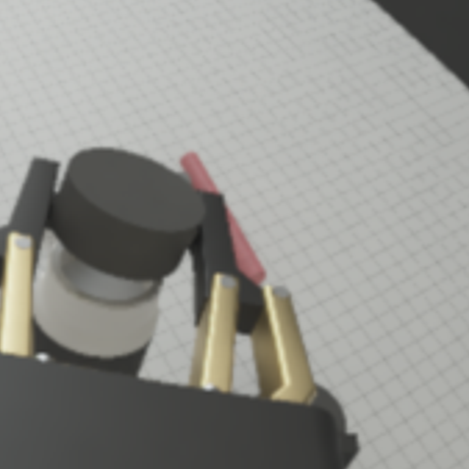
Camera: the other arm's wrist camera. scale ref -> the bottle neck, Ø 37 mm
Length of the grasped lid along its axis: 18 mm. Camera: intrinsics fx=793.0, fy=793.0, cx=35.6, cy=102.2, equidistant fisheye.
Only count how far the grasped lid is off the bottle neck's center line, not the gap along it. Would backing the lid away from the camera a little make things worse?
No
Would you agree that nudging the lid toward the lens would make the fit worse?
Yes
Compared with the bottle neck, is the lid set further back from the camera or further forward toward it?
Further forward
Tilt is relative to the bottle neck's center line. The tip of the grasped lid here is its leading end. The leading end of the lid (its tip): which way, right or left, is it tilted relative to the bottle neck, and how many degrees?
Left, 6.8°
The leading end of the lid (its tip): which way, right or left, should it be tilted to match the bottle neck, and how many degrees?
Right, 6.8°
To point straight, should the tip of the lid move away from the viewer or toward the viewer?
away
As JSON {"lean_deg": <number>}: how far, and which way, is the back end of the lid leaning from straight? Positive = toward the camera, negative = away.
{"lean_deg": -6.0}
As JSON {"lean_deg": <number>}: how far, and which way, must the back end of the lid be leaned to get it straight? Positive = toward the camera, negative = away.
{"lean_deg": 6.0}
